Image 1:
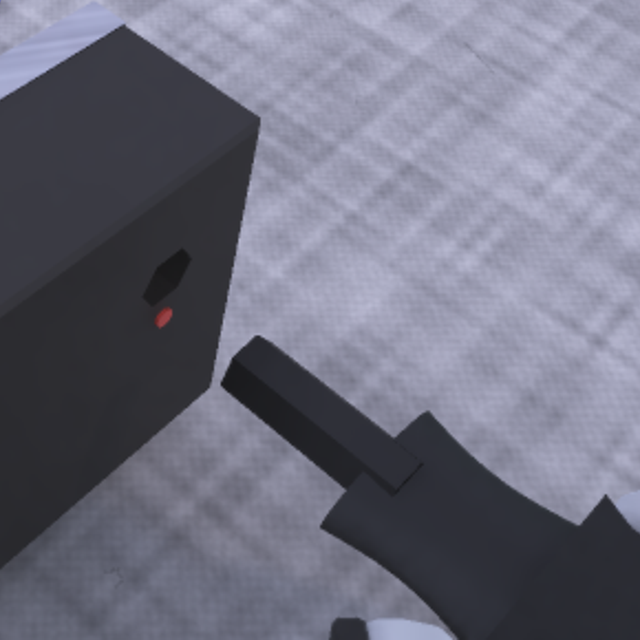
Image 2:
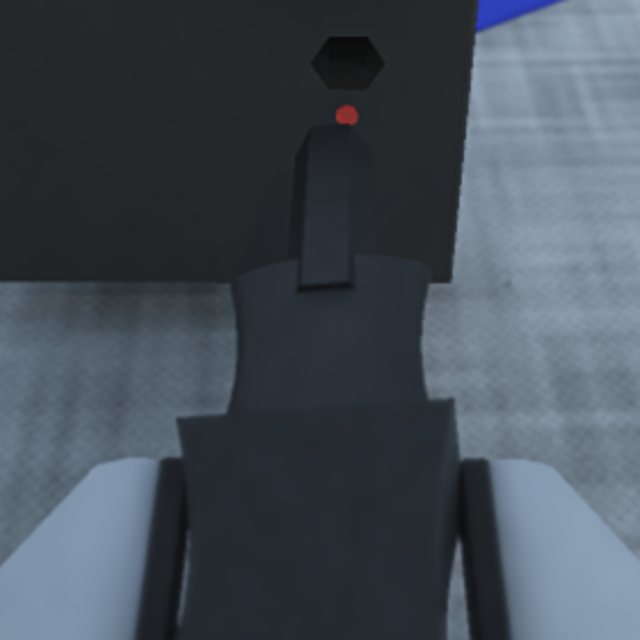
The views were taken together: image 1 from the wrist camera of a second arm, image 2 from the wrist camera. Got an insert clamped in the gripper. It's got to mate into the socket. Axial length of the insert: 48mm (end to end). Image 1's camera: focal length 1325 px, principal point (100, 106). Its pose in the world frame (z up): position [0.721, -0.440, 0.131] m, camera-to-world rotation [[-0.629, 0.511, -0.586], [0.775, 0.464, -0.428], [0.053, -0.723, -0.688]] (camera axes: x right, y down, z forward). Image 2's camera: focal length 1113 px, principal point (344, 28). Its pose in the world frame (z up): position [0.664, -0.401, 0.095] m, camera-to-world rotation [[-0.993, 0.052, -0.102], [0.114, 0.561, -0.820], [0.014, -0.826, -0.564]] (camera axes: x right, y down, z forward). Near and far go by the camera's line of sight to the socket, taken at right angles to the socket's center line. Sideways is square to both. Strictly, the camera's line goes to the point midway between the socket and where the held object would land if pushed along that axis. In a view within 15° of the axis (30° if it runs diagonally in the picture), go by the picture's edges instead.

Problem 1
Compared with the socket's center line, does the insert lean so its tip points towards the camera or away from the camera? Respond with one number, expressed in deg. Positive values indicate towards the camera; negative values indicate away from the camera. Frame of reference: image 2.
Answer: -1.8
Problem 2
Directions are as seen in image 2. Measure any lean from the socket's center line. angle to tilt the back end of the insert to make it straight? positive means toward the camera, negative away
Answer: -1.8°
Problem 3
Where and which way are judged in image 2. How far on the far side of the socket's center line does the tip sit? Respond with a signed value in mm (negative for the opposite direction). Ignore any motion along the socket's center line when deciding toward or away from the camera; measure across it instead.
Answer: 1.0
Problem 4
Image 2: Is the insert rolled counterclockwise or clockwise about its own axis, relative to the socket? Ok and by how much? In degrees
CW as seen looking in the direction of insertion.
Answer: Counterclockwise, 7.6 deg
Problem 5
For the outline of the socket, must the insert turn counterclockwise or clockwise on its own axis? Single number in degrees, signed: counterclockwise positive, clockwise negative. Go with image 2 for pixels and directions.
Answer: -7.6
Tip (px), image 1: (243, 362)
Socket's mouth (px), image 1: (167, 277)
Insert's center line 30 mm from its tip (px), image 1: (541, 600)
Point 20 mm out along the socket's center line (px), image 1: (341, 415)
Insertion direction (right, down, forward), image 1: [-0.70, -0.52, 0.49]
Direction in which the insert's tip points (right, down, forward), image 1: [-0.69, -0.50, 0.52]
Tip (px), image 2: (334, 150)
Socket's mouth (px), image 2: (348, 63)
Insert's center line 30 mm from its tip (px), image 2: (325, 475)
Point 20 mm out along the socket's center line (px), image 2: (351, 224)
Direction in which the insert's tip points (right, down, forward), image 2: [0.01, -0.54, 0.84]
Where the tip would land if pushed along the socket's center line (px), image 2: (334, 73)
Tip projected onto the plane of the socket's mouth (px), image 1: (157, 292)
